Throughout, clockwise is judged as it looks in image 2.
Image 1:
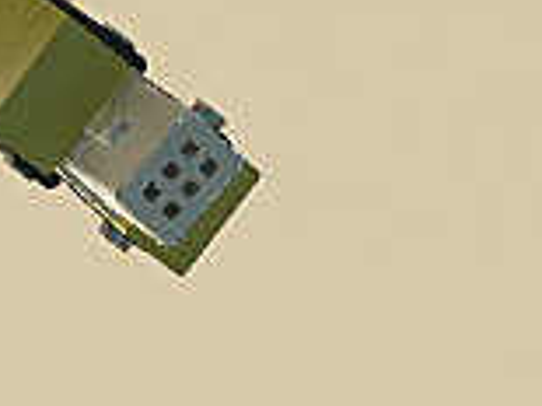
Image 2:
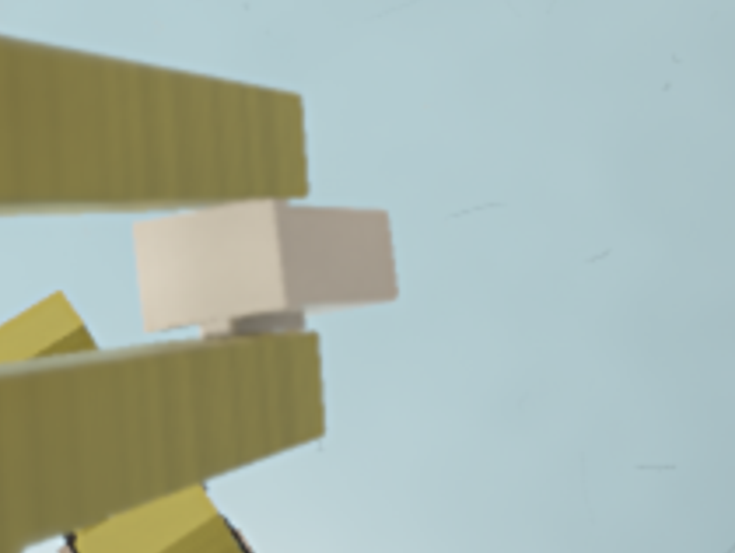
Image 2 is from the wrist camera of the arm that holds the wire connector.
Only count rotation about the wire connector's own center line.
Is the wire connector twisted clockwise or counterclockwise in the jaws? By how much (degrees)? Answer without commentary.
Counterclockwise, 5 degrees
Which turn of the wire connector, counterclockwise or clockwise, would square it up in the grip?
Clockwise
